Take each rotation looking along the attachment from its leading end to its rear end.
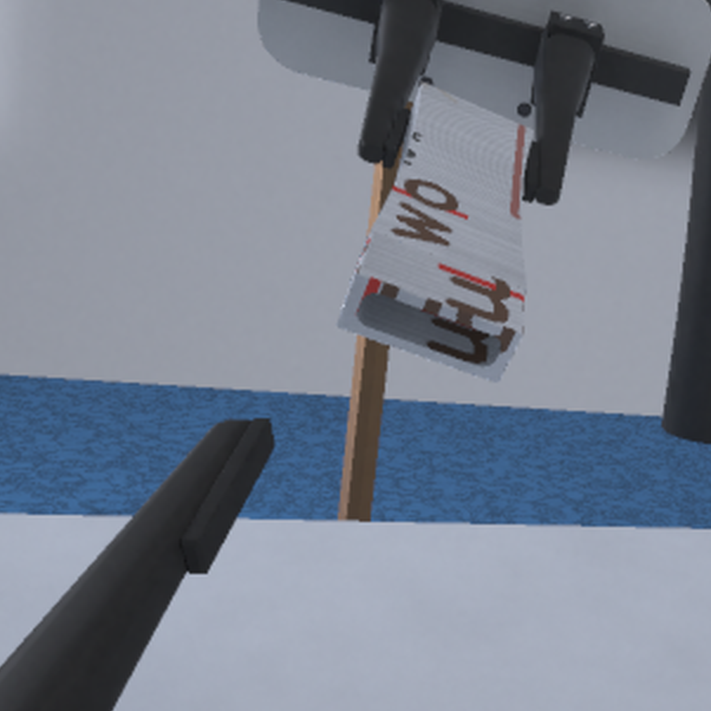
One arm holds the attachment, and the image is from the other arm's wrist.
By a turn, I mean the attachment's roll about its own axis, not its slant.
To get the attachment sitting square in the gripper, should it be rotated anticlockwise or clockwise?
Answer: anticlockwise

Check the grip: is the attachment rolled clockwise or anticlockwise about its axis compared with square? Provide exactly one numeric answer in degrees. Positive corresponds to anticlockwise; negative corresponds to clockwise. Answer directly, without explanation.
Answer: -10
